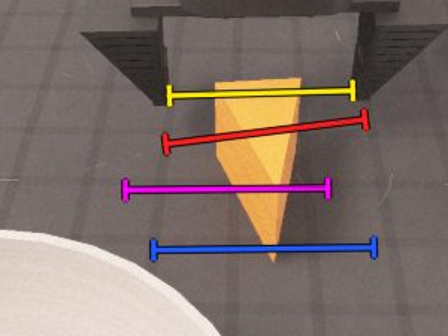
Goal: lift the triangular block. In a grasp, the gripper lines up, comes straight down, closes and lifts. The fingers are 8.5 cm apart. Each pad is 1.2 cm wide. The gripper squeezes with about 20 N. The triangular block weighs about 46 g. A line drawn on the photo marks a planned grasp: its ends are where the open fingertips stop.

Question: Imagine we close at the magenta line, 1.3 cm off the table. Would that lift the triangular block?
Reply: Yes.
